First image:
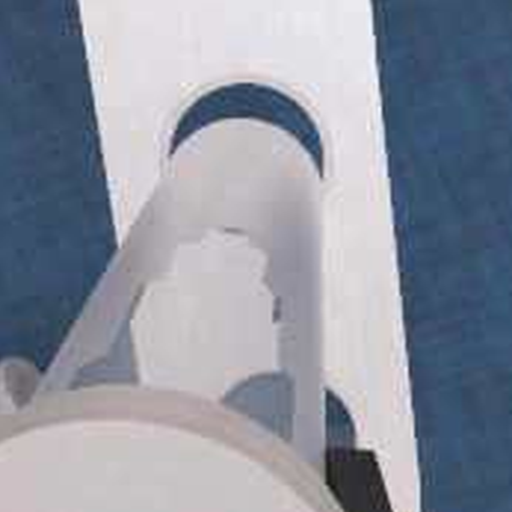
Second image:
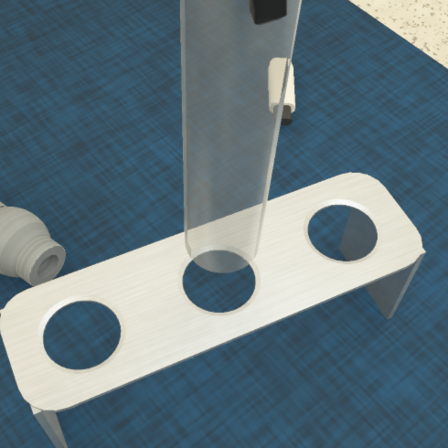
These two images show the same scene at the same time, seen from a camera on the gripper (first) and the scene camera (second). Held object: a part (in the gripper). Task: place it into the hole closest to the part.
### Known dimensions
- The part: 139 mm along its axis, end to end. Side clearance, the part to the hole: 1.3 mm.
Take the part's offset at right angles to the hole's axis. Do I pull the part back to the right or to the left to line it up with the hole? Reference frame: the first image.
left
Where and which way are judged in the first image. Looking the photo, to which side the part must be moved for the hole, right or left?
Left
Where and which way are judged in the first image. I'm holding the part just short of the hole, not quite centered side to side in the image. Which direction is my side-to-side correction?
Leftward.
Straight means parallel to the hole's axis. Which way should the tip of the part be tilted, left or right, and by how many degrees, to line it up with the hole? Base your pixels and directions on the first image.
Right, 2.6 degrees
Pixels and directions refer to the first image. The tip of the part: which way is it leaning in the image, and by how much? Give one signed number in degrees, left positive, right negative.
2.6°
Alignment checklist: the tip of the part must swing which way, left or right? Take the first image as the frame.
right
